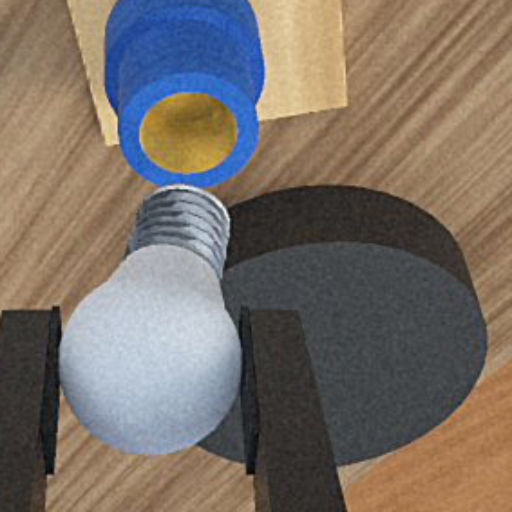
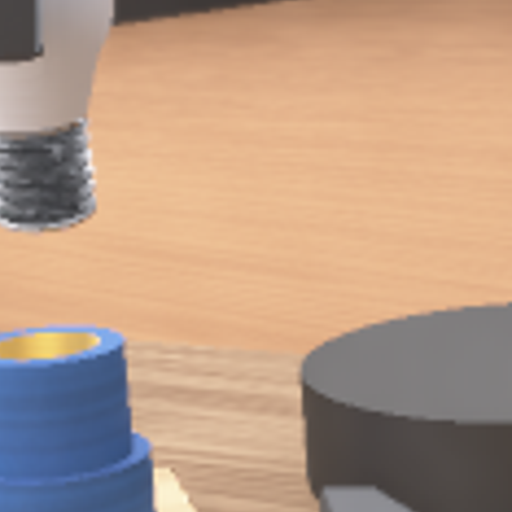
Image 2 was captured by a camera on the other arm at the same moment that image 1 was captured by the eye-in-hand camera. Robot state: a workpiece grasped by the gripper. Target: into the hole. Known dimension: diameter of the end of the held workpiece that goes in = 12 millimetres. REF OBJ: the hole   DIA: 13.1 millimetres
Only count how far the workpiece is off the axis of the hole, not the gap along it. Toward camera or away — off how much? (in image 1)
1.7 mm away from the camera.
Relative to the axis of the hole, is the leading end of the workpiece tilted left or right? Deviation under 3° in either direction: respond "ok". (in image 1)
Right
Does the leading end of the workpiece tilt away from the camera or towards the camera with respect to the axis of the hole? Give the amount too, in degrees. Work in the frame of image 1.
Away, 1°
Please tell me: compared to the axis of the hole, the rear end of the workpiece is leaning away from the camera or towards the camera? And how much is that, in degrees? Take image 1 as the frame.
Towards, 1°
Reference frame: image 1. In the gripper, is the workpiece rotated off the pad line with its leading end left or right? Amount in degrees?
Right, 10°
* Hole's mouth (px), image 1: [188, 134]
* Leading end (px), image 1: [184, 219]
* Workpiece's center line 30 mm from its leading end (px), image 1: [142, 397]
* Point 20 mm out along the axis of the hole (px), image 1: [195, 232]
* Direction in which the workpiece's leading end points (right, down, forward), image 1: [0.17, -0.72, 0.67]
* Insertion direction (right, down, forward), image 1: [-0.02, -0.73, 0.68]
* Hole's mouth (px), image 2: [43, 345]
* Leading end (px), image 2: [46, 215]
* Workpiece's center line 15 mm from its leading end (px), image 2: [31, 88]
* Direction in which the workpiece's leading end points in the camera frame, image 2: [0.09, 0.93, 0.35]
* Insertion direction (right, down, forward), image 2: [0.08, 0.98, 0.17]
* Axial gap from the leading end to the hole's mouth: 15.3 mm
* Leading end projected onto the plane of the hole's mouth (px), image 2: [58, 346]
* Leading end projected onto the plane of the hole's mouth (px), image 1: [179, 145]
